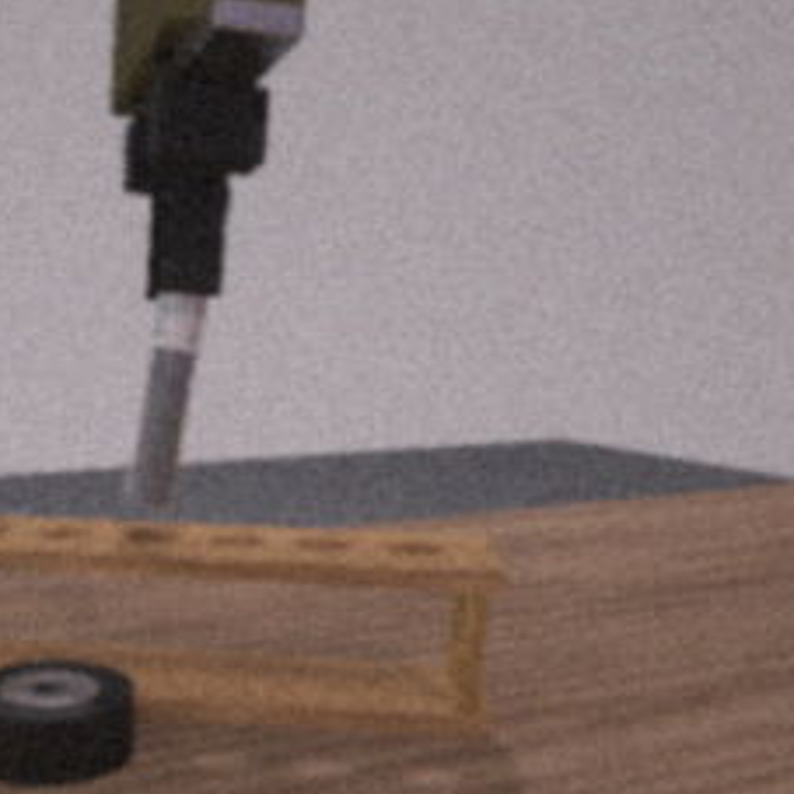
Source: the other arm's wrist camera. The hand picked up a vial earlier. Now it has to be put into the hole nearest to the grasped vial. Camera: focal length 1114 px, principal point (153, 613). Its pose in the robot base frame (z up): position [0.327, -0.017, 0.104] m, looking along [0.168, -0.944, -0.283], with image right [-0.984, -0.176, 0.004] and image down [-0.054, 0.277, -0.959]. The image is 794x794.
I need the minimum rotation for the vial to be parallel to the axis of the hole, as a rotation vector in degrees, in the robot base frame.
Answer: [-12, 8, 0]
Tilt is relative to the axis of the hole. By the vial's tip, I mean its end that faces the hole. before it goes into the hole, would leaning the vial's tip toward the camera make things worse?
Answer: yes
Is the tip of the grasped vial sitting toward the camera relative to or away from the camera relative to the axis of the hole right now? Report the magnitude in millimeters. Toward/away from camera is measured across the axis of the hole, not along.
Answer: Can't tell exactly from this view: probably between 2.0 mm toward and 16.0 mm away. I'd look again from closer, or from another side.
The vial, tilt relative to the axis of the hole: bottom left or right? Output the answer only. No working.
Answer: left
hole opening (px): (149, 535)
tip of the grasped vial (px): (147, 507)
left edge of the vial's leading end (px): (126, 503)
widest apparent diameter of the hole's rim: 55 px
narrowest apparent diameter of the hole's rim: 12 px
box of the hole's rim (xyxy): [122, 529, 177, 541]
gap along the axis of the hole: 7.0 mm
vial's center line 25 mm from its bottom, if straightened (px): (147, 410)
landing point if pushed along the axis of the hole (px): (147, 533)
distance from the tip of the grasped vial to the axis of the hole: 1.7 mm
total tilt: 14 deg
